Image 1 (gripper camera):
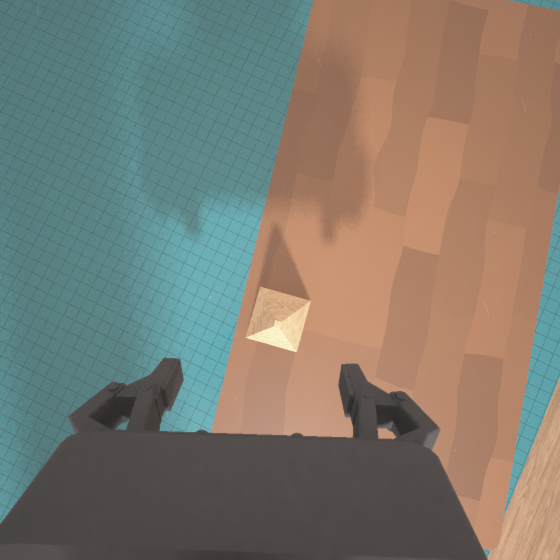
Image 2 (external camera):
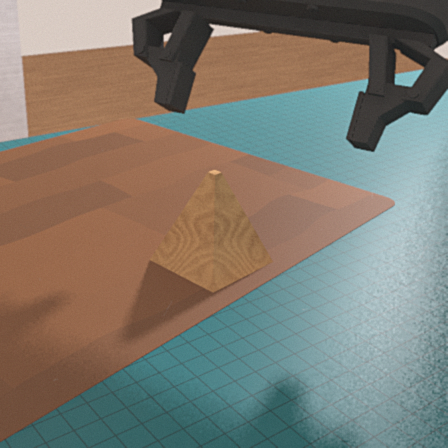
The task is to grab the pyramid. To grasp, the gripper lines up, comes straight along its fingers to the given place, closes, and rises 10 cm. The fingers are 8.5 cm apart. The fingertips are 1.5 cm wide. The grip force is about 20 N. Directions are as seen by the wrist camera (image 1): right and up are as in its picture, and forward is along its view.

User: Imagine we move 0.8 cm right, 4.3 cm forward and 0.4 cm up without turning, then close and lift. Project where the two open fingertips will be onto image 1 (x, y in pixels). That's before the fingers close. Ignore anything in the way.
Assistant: [215, 343] and [338, 347]

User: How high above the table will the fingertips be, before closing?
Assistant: 1.7 cm

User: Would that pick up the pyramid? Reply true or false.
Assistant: false
